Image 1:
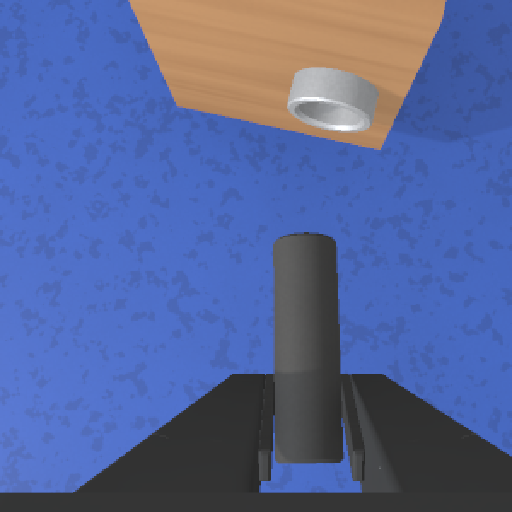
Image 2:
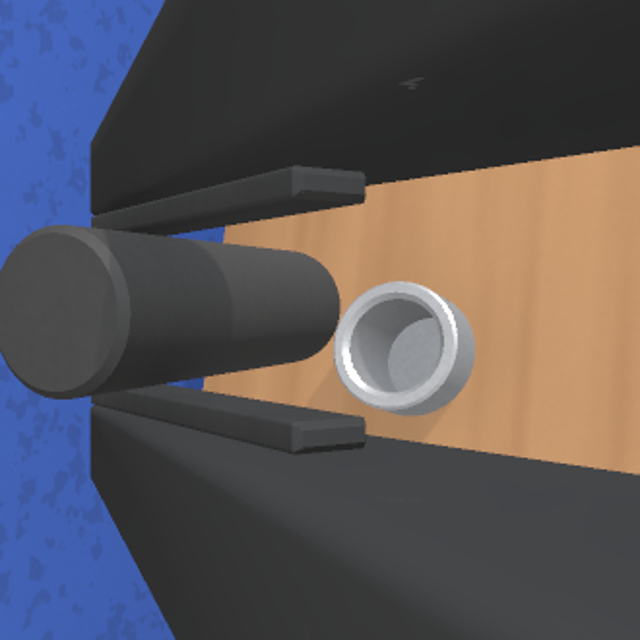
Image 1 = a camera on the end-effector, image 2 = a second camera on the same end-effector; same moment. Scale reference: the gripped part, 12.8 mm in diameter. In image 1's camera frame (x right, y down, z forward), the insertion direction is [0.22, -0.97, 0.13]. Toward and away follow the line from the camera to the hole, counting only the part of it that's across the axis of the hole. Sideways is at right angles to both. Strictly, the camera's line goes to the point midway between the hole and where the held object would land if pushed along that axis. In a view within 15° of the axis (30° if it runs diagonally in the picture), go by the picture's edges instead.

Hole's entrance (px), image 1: (329, 117)
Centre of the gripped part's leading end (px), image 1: (304, 241)
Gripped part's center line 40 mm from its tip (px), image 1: (308, 444)
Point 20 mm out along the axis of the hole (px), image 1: (308, 209)
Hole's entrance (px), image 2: (390, 344)
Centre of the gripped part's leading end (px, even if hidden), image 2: (288, 306)
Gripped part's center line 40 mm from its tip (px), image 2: (78, 311)
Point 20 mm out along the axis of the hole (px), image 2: (319, 313)
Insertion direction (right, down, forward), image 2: [0.65, 0.22, 0.73]
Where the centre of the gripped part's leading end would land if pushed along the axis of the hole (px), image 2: (388, 349)
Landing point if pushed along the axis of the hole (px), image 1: (332, 118)

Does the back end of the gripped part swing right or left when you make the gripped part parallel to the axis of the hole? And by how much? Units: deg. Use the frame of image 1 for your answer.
Left, 13.1 degrees

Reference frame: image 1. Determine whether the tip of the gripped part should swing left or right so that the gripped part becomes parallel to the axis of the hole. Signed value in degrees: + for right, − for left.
13.1

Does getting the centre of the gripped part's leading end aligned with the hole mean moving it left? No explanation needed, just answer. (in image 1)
Yes

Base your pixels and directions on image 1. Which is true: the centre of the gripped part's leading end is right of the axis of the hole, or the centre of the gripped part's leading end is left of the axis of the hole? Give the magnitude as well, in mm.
Right, 0.7 mm

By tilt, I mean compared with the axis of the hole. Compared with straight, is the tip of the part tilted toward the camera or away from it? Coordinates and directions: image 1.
The tip is tilted 9.1° away from the camera.

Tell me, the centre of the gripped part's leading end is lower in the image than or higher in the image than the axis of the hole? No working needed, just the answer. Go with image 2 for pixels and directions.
Lower

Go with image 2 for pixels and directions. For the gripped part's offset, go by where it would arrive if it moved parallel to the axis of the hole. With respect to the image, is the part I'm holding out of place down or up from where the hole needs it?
down
